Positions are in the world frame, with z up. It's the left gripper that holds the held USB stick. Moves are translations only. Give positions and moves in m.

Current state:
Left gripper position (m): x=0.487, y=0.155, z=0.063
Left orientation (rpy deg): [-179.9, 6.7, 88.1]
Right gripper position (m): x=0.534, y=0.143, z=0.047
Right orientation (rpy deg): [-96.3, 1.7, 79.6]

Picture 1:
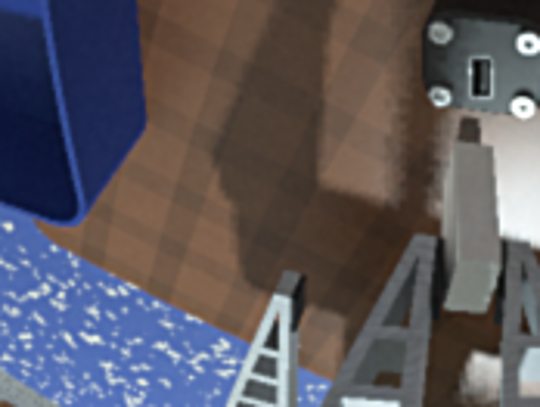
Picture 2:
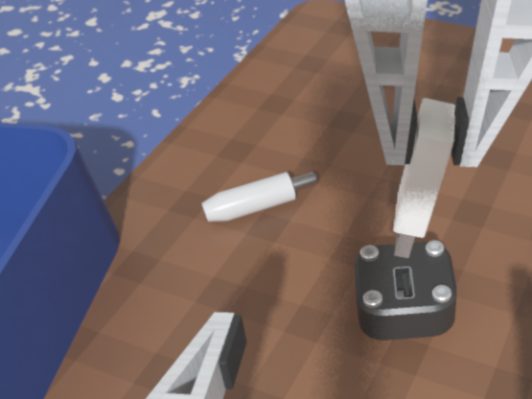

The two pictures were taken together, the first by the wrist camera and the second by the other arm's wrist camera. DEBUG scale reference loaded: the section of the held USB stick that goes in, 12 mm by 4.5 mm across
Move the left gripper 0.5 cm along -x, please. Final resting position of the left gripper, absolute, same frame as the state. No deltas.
x=0.482, y=0.155, z=0.063
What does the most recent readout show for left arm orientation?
[-179.9, 6.7, 88.1]
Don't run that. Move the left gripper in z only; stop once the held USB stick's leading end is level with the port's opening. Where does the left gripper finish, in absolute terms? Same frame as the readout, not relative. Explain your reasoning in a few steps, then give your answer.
Now at x=0.487, y=0.155, z=0.063
Move by x=0.000, y=0.000, z=-0.021
x: 0.487 + 0.000 = 0.487
y: 0.155 + 0.000 = 0.155
z: 0.063 - 0.021 = 0.042
So: x=0.487, y=0.155, z=0.042
